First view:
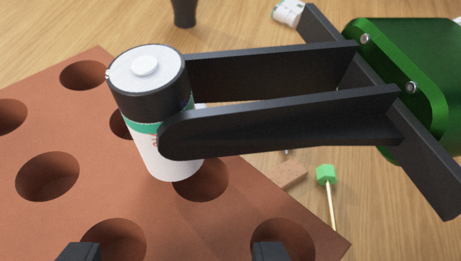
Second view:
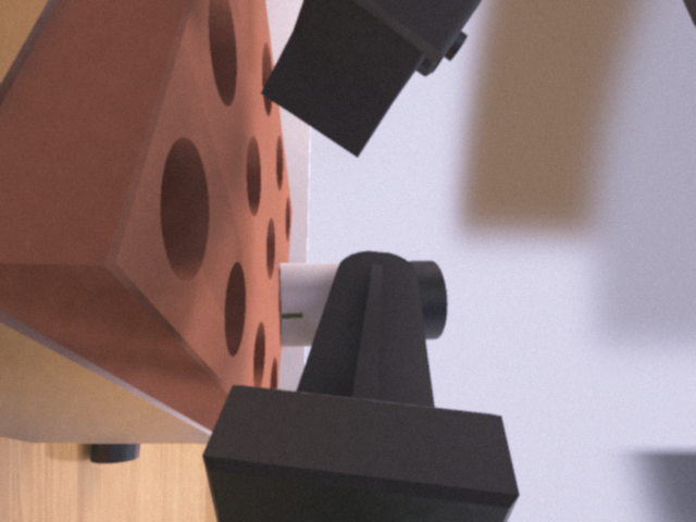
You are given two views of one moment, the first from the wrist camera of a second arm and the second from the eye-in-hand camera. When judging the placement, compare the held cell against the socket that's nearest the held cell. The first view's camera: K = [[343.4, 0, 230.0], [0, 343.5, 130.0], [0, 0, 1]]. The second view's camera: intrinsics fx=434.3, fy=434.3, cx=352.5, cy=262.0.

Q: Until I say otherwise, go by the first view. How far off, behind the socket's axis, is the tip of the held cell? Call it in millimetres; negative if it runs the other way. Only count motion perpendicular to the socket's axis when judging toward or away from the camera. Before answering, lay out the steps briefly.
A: The first view: tip at [175, 156], socket at [200, 176]
The second view: tip at [279, 305], socket at [236, 308]
Let g be the gap along the axis, d the offset away from the first view's camera, and s the offset to the right in the first view
s ≈ -10.7 mm
In the first view it looks 8.6 mm out along the axis: 0.54 g + 0.84 d + 0.05 s = 8.6
In the second view it looks 12.8 mm out along the axis: 0.98 g + 0.1 d - 0.19 s = 12.8
Solving: g = 10.6 mm, d = 4.1 mm
So: +4.1

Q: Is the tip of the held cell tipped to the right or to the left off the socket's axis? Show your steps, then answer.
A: Tip at [175, 156]
50 mm back along its center line: [145, 66]
If it were straight, that would be at [167, 66]
The difference has a component of 22.9 px to the left
At about 3.14 px/mm, that's 22.9 / 3.14 = 7.3 mm
Its rear end leans asin(7.3 / 50) = 8° that way, so its tip points to the right
So: Right
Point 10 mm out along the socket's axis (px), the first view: [200, 163]
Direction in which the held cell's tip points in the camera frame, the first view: [0.08, 0.64, 0.77]
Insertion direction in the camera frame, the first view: [-0.07, 0.64, 0.76]
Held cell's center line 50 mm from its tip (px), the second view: [432, 299]
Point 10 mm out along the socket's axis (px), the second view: [272, 309]
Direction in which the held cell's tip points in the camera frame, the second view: [-0.98, 0.02, -0.18]
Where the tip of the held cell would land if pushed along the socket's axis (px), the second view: [244, 304]
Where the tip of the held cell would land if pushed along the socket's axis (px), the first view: [176, 170]
